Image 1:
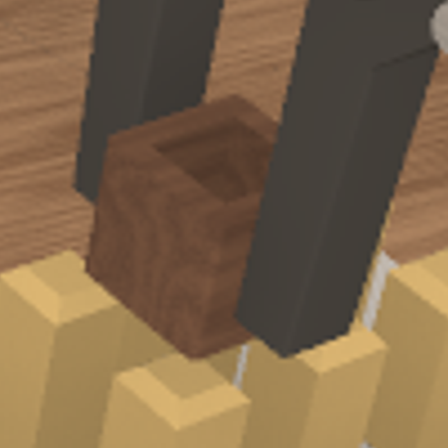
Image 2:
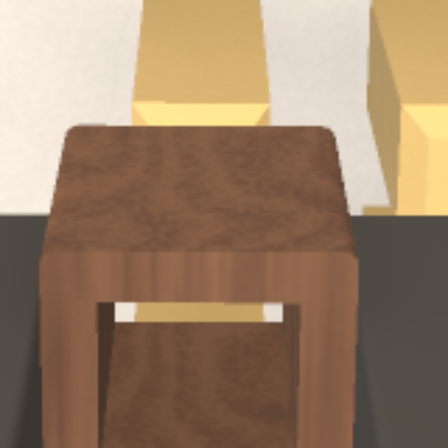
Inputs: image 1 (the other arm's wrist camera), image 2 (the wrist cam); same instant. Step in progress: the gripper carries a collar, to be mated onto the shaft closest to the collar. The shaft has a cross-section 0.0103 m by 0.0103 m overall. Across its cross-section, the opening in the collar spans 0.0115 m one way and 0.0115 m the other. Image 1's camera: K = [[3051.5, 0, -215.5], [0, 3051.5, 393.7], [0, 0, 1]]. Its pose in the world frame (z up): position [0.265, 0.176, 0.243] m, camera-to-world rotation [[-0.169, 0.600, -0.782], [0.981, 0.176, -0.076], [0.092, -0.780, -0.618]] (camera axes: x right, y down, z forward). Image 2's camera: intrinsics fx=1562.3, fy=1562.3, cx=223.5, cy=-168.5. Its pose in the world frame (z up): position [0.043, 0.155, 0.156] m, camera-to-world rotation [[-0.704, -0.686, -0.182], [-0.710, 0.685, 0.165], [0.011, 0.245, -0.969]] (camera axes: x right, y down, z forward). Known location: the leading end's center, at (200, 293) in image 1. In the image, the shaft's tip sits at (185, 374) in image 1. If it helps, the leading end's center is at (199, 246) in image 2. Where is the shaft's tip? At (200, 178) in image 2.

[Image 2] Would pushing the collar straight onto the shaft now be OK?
Yes. It's lined up and straight, so push it straight on.
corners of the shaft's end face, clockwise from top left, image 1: (141, 366), (188, 348), (229, 381), (182, 400)
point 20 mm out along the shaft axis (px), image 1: (219, 218)
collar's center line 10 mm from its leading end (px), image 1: (218, 213)
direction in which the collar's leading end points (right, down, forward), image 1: [-0.09, 0.78, 0.62]
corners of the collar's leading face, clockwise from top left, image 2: (65, 123), (335, 124), (328, 363), (68, 362)
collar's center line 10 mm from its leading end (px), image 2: (198, 328)
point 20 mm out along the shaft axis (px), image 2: (199, 327)
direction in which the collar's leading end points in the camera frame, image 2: [-0.01, -0.25, 0.97]
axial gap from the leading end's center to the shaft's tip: 10.8 mm
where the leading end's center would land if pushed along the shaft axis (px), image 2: (200, 172)
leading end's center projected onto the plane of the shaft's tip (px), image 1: (182, 375)
